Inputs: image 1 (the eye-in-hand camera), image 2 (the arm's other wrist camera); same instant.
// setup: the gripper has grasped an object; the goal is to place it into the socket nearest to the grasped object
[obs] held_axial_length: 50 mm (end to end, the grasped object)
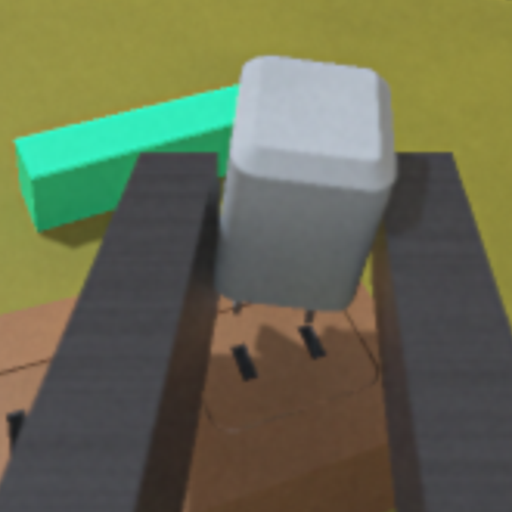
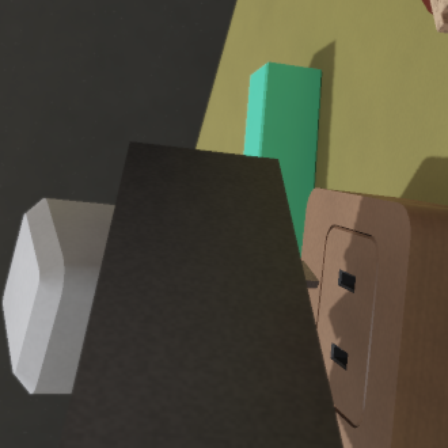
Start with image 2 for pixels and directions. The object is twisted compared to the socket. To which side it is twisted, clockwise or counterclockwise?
Clockwise

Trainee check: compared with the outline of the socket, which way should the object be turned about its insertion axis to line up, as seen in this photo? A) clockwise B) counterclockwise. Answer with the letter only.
B

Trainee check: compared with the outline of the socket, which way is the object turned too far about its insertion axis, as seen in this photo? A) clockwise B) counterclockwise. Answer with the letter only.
A

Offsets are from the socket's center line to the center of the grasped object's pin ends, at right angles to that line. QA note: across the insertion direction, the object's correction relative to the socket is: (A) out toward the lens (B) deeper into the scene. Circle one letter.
A

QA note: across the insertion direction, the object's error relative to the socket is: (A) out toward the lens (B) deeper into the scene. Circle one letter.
B

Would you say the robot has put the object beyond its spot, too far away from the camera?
Yes

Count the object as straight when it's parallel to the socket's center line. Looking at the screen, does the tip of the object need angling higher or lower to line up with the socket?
Lower

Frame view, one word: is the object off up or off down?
up

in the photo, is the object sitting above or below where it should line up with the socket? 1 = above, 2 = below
1

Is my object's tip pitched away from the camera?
Yes.

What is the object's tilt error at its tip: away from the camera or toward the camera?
The tip is off by 13° away from the camera.

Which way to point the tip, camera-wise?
Toward the camera.
